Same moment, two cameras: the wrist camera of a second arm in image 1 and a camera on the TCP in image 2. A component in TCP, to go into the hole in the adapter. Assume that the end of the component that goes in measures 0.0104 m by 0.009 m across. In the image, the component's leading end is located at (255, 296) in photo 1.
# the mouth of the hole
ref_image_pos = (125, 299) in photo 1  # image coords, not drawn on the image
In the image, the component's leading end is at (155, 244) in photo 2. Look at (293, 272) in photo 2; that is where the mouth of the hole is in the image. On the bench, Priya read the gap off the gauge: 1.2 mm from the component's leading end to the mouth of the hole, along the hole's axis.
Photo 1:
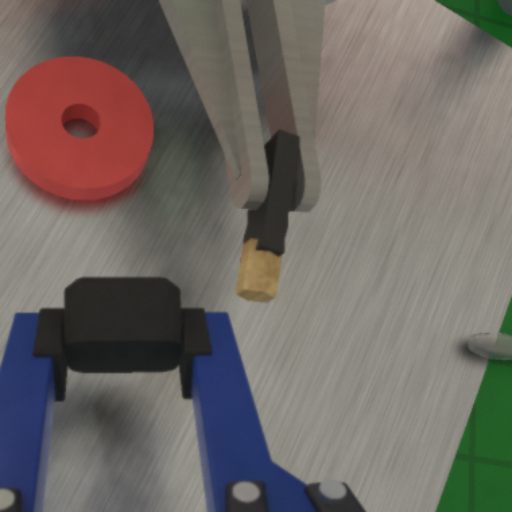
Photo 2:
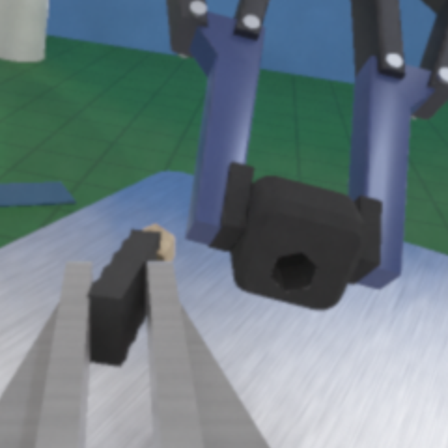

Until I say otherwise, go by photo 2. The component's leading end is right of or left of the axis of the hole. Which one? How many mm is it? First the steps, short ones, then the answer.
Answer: Tip at (155, 244), hole at (293, 272)
Gap along the axis ≈ 1.2 mm
Pushed straight in, it lands at (155, 241)
Its miss has a component of 133.9 px left
Scale that way ≈ 4.41 px/mm
Offset = 133.9 / 4.41 = 30.4 mm
Final answer: Left, 30.4 mm
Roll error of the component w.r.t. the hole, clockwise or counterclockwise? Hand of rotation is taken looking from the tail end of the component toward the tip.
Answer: Counterclockwise
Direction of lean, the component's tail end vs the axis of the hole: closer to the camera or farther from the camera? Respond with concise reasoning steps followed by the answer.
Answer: Tip at (155, 244)
30 mm back along its center line: (122, 299)
If it were straight, that would be at (149, 320)
The difference has a component of 21.0 px closer to the camera
At about 4.57 px/mm, that's 21.0 / 4.57 = 4.6 mm
Its tail end leans asin(4.6 / 30) = 9° that way, so its tip points farther from the camera
Final answer: Closer
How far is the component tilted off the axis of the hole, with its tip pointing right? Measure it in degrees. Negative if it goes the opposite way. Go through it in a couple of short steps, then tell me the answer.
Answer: Tip at (155, 244)
30 mm back along its center line: (122, 299)
If it were straight, that would be at (149, 320)
The difference has a component of 23.3 px left
At about 5.31 px/mm, that's 23.3 / 5.31 = 4.4 mm
Its tail end leans asin(4.4 / 30) = 8° that way, so its tip points right
Final answer: 8
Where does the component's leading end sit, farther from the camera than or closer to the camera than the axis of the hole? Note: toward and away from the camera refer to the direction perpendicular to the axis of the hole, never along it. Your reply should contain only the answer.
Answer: Closer
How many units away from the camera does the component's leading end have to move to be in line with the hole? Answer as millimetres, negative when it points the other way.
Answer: 11.5
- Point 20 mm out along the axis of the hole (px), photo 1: (124, 224)
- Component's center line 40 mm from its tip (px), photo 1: (277, 152)
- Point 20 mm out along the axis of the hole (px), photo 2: (308, 323)
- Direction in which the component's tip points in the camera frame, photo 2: [0.25, -0.28, 0.93]
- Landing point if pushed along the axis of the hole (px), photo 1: (255, 300)
